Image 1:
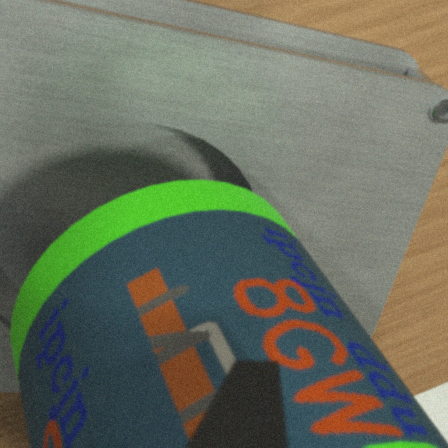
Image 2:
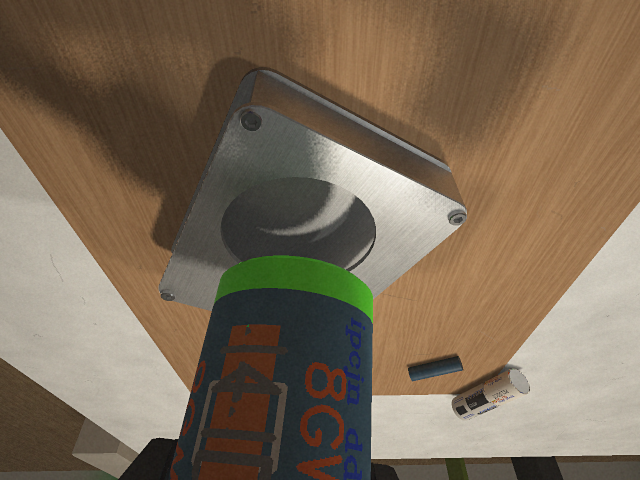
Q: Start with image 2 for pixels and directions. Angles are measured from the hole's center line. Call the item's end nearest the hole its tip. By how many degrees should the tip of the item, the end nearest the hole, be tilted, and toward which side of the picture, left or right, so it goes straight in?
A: 5° to the left
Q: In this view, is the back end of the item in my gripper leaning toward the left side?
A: Yes
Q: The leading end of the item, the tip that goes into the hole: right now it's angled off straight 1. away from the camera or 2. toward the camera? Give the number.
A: 2
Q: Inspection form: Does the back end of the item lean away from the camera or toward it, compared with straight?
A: The back end leans 10° away from the camera.
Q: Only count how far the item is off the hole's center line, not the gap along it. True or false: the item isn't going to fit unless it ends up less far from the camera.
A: True
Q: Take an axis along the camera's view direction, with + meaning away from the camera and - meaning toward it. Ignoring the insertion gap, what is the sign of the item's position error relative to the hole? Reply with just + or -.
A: +
